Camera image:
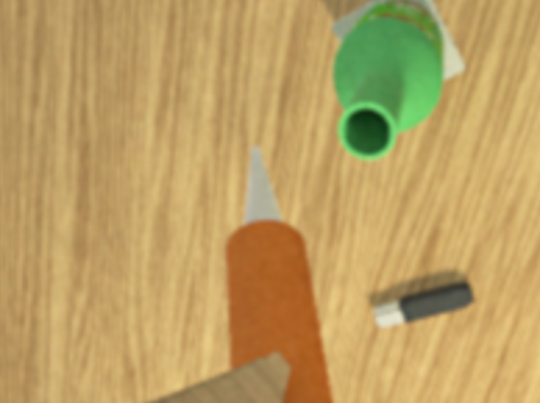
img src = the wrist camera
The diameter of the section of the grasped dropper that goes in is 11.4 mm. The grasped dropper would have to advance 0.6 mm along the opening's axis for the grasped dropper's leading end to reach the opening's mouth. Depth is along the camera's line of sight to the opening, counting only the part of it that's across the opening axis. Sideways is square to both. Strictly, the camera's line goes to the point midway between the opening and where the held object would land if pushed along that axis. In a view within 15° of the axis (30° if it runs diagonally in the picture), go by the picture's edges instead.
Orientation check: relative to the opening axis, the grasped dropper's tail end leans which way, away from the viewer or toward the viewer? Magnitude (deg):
3 deg away
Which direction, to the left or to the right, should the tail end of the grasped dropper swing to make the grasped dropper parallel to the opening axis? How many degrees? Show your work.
Leading end at (255, 149)
50 mm back along its center line: (267, 262)
If it were straight, that would be at (197, 220)
The difference has a component of 81.7 px to the right
At about 4.6 px/mm, that's 81.7 / 4.6 = 17.8 mm
Its tail end leans asin(17.8 / 50) = 21° that way, so its leading end points to the left
Answer: 21 deg left
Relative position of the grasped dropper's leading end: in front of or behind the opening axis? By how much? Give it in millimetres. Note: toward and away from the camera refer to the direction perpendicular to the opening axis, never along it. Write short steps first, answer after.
Leading end at (255, 149), opening at (367, 132)
Gap along the axis ≈ 0.6 mm
Pushed straight in, it lands at (256, 149)
Its miss has a component of 75.2 px away from the viewer
Scale that way ≈ 3.28 px/mm
Offset = 75.2 / 3.28 = 22.9 mm
Answer: 22.9 mm behind
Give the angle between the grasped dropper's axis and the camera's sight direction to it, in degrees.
31
